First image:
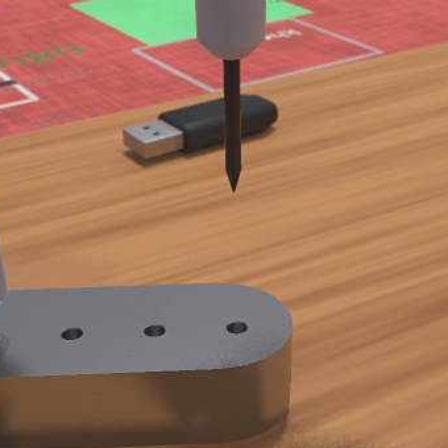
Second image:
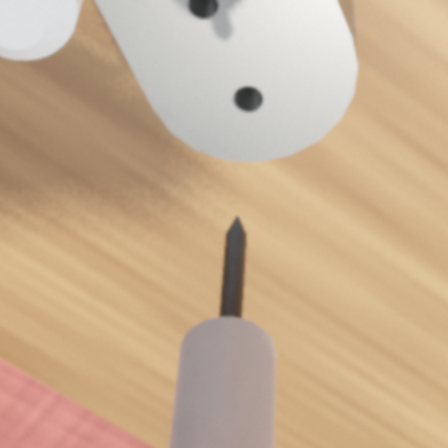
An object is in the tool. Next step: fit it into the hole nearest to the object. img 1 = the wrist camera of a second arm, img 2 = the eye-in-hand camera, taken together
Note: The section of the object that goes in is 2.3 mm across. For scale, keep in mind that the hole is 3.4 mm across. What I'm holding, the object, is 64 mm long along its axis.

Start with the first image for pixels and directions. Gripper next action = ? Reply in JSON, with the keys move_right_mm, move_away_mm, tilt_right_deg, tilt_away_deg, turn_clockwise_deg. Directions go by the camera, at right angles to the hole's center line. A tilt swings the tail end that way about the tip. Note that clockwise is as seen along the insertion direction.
{"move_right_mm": 0.1, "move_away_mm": 0.3, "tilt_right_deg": 0, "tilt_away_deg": 0, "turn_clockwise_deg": 0}
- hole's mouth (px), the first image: [236, 327]
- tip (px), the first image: [233, 191]
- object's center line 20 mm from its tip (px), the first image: [231, 51]
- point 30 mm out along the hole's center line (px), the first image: [233, 151]
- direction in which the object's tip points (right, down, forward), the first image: [0.01, 0.79, 0.61]
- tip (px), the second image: [237, 216]
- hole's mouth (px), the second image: [248, 99]
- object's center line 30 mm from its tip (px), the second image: [223, 416]
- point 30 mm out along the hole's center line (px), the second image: [238, 252]
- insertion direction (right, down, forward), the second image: [0.07, -0.65, 0.76]
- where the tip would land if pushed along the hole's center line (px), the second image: [245, 99]
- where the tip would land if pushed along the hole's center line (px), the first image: [236, 328]
